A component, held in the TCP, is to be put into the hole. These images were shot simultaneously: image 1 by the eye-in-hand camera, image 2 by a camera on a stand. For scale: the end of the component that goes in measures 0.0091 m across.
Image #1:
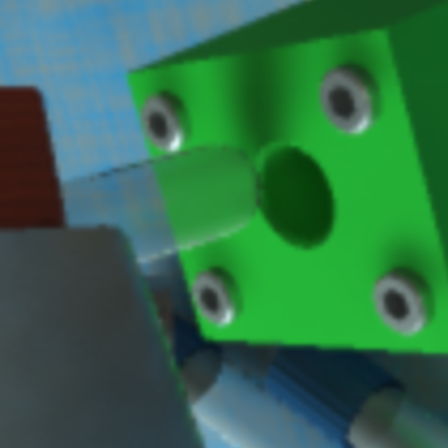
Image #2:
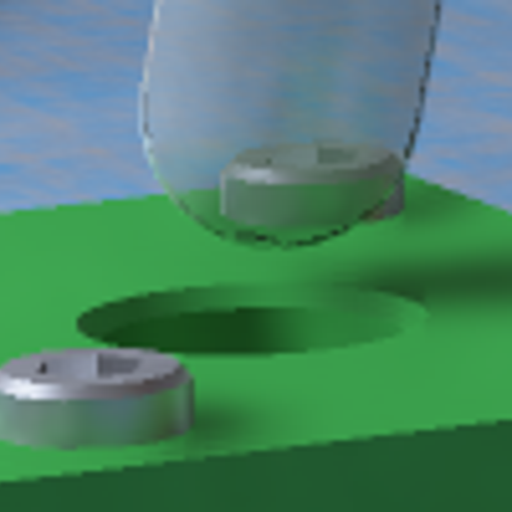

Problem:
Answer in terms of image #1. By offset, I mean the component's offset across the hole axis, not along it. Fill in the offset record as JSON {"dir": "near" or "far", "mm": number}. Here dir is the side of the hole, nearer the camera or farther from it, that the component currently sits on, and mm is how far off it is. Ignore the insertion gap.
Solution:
{"dir": "far", "mm": 3.9}
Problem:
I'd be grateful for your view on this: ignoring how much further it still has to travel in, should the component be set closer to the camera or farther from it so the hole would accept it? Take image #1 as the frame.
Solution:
closer
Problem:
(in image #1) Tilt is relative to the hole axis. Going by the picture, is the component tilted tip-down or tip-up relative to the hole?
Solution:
tip-down
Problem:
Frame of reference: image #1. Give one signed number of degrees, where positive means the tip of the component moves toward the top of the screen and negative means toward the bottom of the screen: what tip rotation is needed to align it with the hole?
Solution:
6
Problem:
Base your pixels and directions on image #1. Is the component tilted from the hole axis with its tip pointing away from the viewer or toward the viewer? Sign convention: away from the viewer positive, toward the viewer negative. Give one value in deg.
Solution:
9
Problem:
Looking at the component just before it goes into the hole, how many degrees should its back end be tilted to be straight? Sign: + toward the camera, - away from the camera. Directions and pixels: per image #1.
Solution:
-9°
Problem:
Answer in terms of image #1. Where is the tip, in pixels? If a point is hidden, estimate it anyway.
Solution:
(245, 181)
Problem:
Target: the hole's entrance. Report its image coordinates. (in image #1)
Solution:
(292, 195)
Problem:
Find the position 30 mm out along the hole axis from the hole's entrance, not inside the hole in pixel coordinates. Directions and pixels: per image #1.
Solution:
(55, 311)
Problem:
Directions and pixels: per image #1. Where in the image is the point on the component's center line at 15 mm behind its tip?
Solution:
(139, 212)
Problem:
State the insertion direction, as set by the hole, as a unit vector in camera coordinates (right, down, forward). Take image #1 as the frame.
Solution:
[0.80, -0.39, 0.45]
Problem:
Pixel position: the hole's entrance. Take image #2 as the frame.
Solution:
(250, 318)
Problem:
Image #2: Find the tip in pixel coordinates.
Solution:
(256, 241)
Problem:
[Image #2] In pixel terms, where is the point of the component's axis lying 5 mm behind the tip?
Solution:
(283, 92)
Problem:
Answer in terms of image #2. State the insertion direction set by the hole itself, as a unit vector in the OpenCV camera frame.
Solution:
[0.06, 0.95, 0.32]
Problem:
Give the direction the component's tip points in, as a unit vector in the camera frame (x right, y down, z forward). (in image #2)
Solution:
[-0.12, 0.91, 0.39]
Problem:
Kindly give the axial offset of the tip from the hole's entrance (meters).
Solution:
0.0015
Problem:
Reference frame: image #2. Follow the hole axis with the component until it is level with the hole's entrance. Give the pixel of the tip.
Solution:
(256, 286)
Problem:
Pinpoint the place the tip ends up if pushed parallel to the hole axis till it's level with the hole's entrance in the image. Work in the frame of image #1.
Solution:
(256, 176)
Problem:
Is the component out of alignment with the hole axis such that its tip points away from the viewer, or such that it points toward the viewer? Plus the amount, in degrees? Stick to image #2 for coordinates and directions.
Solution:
3° away
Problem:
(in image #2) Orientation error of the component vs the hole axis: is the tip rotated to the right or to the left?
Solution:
left
